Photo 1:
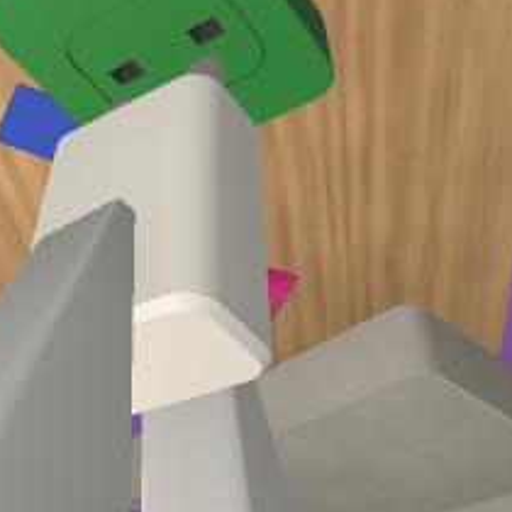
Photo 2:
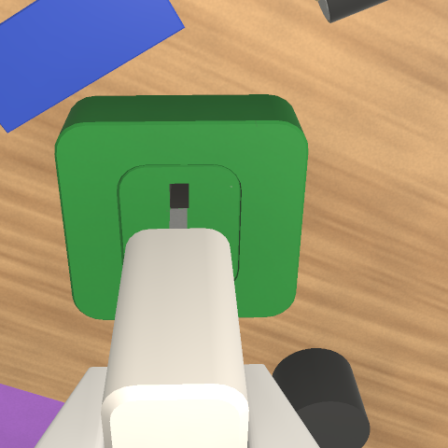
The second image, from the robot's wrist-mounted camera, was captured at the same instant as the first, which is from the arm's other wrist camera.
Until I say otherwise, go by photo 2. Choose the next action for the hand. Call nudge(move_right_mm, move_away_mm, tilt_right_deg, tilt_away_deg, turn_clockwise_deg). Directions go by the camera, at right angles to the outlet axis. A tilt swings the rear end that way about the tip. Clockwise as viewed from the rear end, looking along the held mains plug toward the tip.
nudge(0.0, 0.0, 0, 0, 0)
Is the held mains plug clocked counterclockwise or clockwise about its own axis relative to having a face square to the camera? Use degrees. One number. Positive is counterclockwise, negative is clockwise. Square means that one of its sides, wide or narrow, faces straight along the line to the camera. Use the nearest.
+2
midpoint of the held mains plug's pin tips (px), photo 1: (162, 86)
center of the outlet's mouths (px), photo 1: (165, 53)
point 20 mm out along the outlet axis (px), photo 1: (159, 112)
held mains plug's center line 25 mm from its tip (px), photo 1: (153, 173)
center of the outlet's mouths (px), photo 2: (180, 232)
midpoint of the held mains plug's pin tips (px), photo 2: (179, 256)
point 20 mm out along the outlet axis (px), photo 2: (179, 276)
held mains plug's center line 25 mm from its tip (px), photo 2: (178, 322)
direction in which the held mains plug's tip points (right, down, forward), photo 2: [-0.03, -0.48, 0.88]
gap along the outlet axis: 11.5 mm
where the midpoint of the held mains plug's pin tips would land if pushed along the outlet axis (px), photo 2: (180, 232)
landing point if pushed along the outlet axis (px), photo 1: (165, 53)
